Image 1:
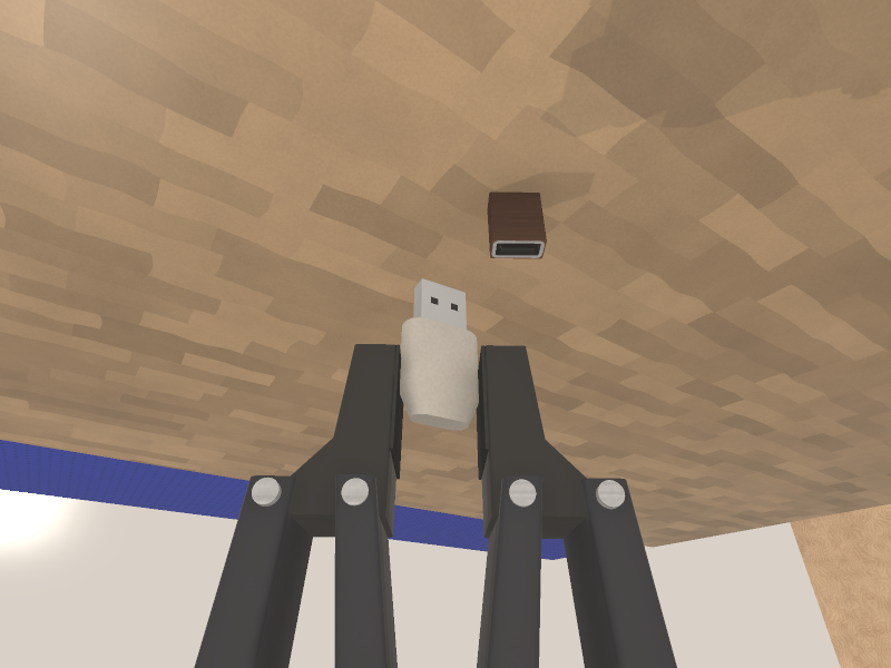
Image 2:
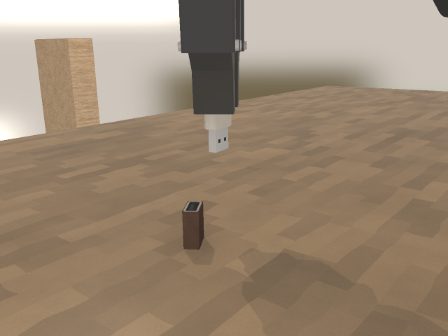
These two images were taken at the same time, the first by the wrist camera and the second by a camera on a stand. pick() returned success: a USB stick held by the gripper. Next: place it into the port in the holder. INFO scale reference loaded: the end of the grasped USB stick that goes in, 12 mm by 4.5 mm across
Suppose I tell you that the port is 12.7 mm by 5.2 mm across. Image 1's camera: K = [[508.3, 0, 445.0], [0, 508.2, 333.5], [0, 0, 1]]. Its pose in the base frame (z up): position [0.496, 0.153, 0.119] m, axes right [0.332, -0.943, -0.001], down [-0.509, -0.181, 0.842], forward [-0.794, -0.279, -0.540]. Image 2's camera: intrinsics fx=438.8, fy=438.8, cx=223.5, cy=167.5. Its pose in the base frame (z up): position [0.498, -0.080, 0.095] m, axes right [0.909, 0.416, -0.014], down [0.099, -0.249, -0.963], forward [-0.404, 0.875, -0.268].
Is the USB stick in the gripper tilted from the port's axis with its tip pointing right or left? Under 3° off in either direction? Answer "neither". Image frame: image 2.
neither
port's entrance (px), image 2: (192, 206)
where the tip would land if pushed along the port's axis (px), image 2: (219, 192)
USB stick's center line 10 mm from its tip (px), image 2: (218, 131)
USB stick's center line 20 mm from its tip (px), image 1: (440, 361)
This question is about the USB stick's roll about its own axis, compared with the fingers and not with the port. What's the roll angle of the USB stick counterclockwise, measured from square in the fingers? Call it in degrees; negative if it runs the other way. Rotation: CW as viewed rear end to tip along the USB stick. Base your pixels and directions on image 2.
-27
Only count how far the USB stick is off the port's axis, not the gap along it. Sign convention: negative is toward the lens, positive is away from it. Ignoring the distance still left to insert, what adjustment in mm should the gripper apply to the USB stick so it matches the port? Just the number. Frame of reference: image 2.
-20.4
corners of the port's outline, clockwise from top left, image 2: (190, 201), (200, 202), (195, 211), (185, 210)
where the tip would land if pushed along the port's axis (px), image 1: (440, 221)
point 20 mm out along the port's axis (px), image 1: (523, 305)
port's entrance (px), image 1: (517, 249)
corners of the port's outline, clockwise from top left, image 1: (496, 243), (541, 243), (538, 255), (495, 255)
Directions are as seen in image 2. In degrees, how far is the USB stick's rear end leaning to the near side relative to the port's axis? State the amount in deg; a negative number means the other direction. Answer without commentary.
0
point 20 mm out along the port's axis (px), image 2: (191, 167)
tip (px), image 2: (218, 150)
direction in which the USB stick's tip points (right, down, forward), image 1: [0.00, -0.84, 0.54]
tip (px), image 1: (440, 289)
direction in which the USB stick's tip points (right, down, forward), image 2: [0.02, 0.96, 0.27]
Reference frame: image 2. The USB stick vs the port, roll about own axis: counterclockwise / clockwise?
clockwise
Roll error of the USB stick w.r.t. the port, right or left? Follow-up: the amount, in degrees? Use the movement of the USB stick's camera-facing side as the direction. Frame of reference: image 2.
27° left
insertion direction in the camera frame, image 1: [0.00, -0.84, 0.54]
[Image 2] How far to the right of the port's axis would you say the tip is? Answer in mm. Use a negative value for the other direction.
13.8
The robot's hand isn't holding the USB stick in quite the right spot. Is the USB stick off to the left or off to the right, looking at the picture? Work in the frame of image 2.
It's off to the right.
